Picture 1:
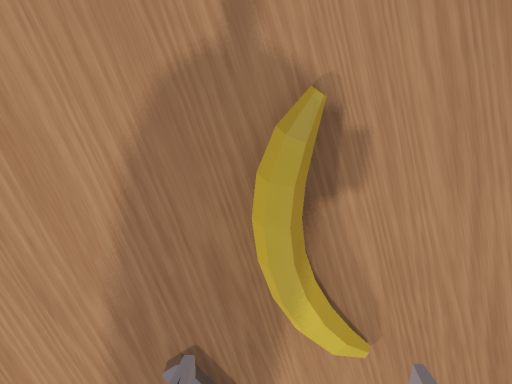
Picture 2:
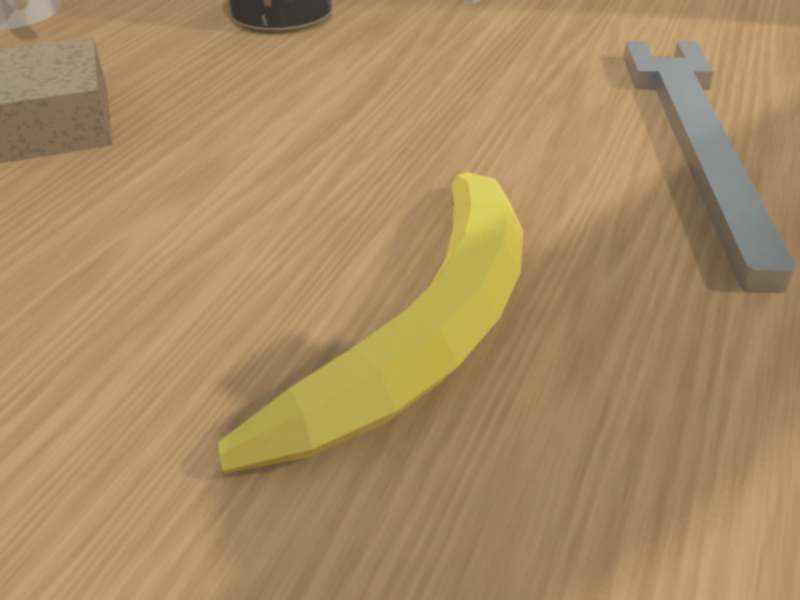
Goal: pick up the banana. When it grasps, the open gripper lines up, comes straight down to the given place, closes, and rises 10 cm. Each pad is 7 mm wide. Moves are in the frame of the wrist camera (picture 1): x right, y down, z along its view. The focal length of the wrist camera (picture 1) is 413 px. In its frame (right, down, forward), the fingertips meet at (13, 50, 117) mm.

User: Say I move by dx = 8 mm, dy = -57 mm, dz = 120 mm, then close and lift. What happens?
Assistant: It's held firmly, and lifts cleanly.

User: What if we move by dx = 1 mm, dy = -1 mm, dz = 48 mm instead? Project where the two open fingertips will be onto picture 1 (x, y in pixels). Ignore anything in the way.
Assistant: (214, 311) and (367, 317)

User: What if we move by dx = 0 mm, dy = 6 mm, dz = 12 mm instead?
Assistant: (200, 368) and (396, 376)

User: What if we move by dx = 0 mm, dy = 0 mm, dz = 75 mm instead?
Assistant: (218, 297) and (350, 302)
